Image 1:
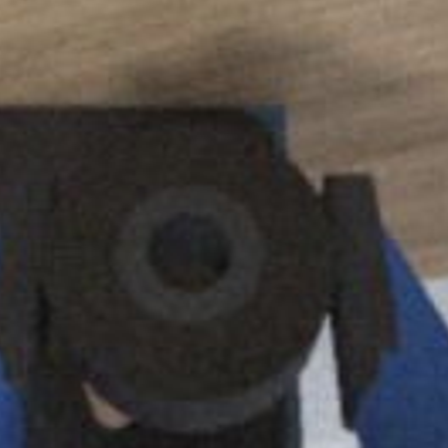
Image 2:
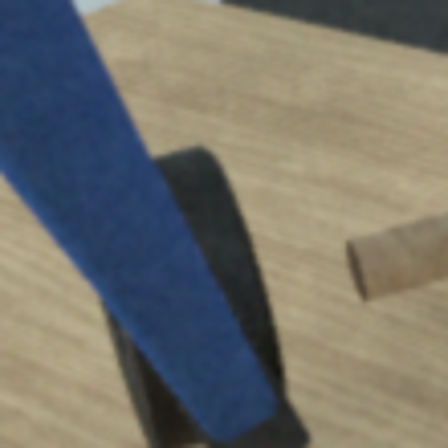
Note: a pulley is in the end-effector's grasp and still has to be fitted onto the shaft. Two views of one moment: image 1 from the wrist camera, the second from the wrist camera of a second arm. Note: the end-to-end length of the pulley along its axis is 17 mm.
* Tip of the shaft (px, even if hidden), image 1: x=101, y=346
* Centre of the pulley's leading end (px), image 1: x=190, y=297
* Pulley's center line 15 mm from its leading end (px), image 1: x=190, y=257
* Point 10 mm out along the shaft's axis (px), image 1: x=95, y=325
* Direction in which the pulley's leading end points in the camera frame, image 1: [0.00, 0.52, 0.86]
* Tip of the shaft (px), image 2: x=356, y=271
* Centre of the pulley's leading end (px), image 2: x=245, y=282
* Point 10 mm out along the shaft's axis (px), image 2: x=277, y=293
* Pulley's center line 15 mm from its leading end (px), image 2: x=129, y=314
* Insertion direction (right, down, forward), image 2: [0.93, -0.28, 0.23]
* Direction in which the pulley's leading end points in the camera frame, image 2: [0.93, -0.28, 0.23]
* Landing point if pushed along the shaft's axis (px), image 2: x=332, y=257
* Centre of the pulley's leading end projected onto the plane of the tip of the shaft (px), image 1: x=190, y=323
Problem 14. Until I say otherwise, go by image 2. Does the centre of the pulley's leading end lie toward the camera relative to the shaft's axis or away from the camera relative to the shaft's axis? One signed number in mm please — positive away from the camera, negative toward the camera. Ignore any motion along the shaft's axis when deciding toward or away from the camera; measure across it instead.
13
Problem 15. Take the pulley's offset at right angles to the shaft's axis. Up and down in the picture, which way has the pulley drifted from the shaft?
Up
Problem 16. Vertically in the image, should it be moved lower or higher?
Lower
